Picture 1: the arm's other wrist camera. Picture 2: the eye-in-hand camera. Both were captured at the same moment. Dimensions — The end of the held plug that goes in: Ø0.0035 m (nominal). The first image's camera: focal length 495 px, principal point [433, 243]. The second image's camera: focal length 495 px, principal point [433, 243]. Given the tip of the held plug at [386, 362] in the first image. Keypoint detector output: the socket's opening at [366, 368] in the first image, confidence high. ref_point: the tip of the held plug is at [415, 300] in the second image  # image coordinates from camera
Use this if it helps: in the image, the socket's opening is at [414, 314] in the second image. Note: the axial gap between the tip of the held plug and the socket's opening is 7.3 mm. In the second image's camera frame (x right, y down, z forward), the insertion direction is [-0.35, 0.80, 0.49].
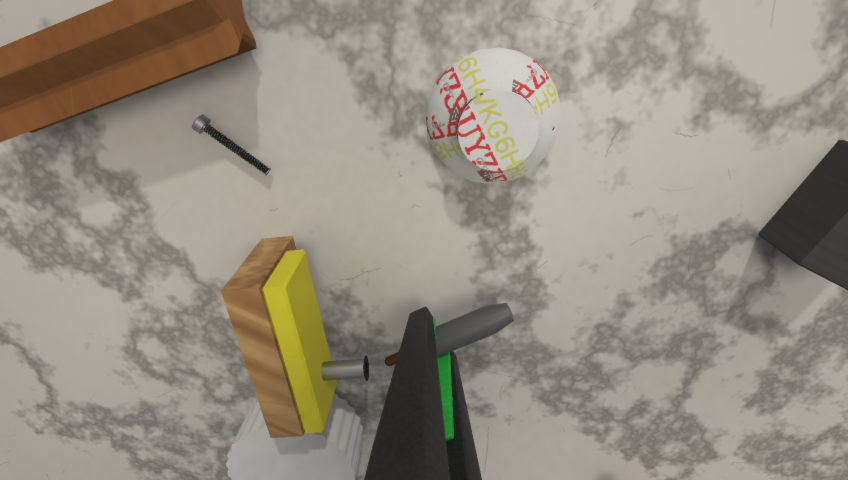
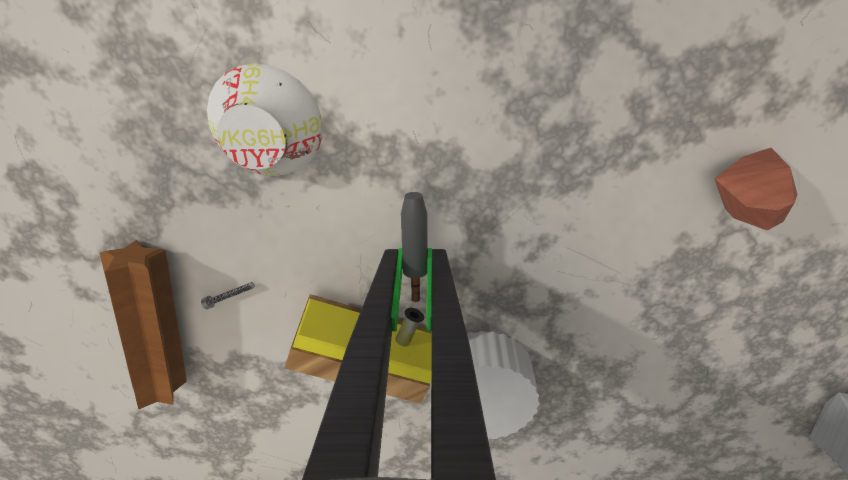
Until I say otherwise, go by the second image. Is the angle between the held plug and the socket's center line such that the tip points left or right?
Right
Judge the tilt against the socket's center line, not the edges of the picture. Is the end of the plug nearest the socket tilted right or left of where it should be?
right
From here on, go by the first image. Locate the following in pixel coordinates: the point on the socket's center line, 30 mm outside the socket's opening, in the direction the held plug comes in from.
[452, 362]
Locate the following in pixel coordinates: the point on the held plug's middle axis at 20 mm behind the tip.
[438, 341]
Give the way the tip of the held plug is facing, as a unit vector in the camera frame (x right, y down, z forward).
[-0.89, 0.41, 0.19]
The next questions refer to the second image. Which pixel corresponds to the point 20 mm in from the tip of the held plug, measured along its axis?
[415, 258]
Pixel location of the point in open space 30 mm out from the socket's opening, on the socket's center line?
[440, 257]
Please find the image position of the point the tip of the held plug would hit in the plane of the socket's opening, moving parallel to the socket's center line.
[409, 313]
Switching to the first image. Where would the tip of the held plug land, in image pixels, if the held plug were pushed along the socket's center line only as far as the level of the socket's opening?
[365, 363]
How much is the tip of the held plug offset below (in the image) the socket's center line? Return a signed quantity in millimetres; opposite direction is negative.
-1.5
